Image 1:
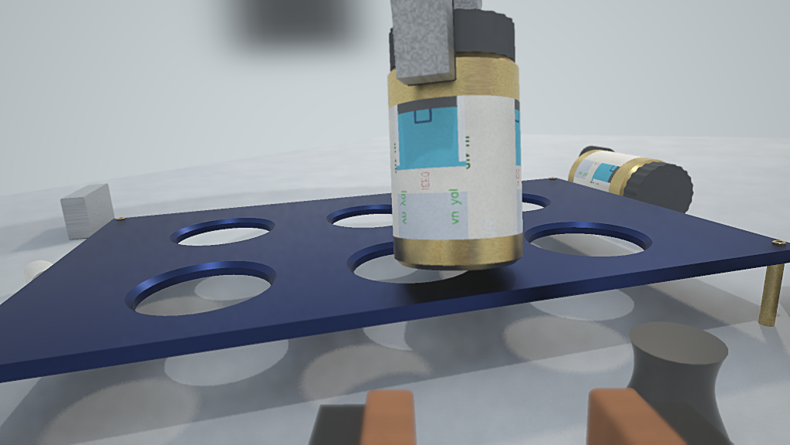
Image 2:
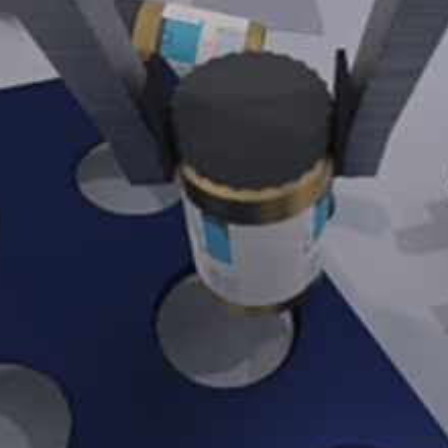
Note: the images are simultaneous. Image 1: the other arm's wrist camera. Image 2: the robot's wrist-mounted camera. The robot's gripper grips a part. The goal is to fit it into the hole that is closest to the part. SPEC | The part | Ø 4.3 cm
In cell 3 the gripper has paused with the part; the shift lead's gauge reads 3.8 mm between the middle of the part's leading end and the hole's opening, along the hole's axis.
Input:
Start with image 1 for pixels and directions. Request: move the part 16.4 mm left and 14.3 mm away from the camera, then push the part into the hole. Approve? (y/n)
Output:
No. Swing the part's upper end 10.9 degrees toward the camera, pivoting on its lower end. Then make that move, and guide it straight in.
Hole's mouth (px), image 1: x=411, y=258
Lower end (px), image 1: x=457, y=261
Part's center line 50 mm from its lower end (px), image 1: x=453, y=111
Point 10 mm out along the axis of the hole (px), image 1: x=410, y=232
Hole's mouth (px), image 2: x=228, y=317
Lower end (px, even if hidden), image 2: x=260, y=262
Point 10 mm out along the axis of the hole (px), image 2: x=231, y=300
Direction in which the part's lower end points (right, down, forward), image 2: [-0.05, 0.70, 0.71]
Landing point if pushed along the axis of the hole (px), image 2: x=259, y=268
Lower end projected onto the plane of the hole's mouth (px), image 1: x=457, y=271
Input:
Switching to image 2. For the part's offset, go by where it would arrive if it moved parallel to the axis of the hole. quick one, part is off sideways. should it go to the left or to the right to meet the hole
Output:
to the left
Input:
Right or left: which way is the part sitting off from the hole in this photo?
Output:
right
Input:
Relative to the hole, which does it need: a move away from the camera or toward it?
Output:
toward
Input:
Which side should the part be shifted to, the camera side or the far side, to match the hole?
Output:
The camera side, 20.8 mm.
